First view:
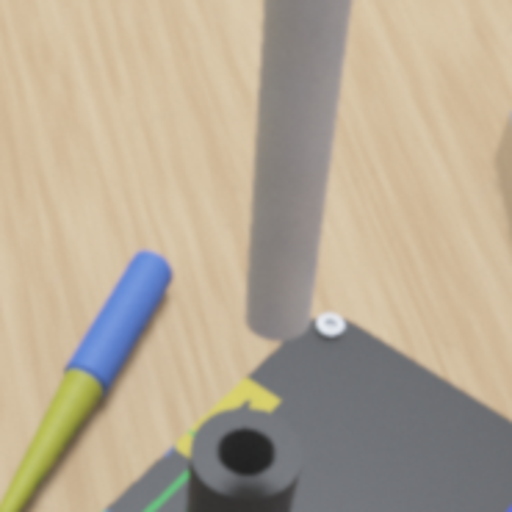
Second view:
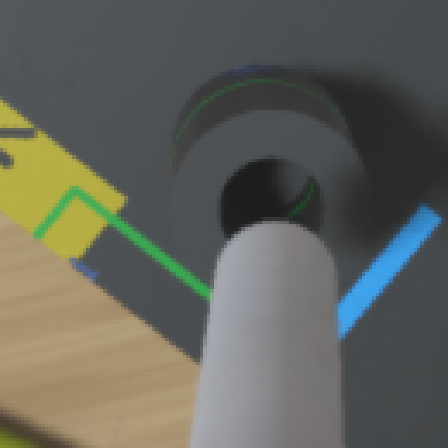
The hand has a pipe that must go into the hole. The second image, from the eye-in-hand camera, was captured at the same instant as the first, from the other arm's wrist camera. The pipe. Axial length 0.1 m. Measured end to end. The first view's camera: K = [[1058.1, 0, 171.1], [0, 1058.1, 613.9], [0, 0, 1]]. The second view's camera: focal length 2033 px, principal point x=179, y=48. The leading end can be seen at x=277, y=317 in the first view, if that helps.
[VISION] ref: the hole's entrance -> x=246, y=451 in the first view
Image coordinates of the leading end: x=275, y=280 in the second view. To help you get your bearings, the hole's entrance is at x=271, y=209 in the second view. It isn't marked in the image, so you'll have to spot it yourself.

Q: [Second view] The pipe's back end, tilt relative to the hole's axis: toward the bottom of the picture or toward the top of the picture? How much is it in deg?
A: down, 2°
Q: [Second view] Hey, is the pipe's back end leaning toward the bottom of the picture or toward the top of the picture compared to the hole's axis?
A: down
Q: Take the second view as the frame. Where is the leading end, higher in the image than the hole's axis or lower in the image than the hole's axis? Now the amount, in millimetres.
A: higher, 1.8 mm
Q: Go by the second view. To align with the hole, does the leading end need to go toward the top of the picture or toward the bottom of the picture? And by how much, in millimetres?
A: down, 1.8 mm
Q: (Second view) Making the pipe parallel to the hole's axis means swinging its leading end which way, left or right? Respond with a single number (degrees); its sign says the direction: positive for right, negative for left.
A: -4
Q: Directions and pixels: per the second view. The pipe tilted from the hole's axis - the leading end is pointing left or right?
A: right
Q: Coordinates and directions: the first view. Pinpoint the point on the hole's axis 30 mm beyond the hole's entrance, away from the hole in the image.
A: x=264, y=328
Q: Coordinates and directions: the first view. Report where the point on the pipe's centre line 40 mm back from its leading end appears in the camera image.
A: x=303, y=49
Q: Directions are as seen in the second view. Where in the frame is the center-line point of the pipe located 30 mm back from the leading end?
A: x=268, y=420
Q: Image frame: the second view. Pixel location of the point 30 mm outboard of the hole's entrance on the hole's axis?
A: x=288, y=297
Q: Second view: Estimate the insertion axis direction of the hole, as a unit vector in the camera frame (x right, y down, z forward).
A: [0.00, -0.15, 0.99]
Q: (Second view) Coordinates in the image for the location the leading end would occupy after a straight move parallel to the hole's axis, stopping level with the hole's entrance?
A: x=260, y=191
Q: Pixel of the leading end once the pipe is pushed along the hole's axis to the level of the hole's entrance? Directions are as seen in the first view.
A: x=256, y=447
